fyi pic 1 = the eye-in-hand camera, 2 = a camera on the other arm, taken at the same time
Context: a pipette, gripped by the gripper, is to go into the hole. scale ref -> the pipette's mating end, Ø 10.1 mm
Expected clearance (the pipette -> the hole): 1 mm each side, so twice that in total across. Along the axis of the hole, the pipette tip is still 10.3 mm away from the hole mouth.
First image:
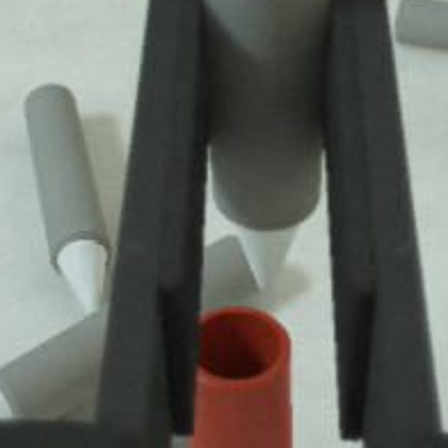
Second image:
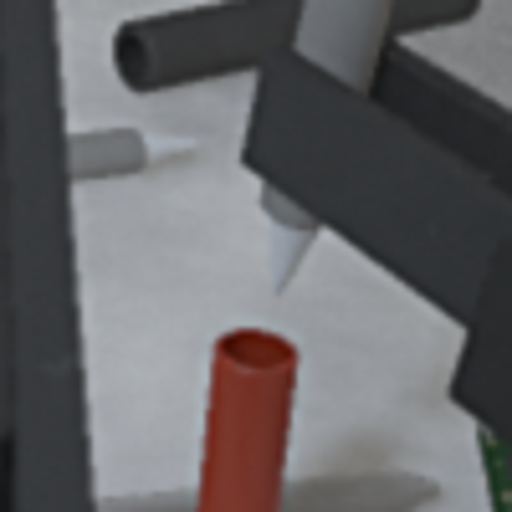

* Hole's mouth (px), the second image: (256, 349)
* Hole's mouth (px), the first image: (235, 344)
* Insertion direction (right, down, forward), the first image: [0.07, 0.82, 0.56]
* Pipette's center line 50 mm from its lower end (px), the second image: (338, 41)
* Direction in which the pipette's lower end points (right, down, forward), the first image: [0.06, 0.75, 0.66]
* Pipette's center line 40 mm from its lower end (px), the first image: (266, 44)
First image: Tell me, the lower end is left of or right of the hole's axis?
Right
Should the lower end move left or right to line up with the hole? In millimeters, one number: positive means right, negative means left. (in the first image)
-4
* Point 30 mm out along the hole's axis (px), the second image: (273, 199)
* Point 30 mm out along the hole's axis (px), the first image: (228, 168)
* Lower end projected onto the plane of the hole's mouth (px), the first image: (267, 340)
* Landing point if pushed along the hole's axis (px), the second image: (271, 340)
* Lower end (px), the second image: (277, 290)
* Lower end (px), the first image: (266, 284)
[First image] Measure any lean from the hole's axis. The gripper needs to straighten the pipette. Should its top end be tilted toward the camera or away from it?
away
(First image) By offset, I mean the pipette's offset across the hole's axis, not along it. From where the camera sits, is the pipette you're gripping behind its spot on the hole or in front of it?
Behind
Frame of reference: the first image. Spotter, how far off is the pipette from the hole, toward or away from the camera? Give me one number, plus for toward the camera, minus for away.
-1 mm
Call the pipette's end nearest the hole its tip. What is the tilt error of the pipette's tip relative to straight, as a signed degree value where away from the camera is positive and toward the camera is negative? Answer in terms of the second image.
+4.3°
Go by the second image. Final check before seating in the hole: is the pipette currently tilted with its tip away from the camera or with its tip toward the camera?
It is tilted with its tip 4.3° away from the camera.
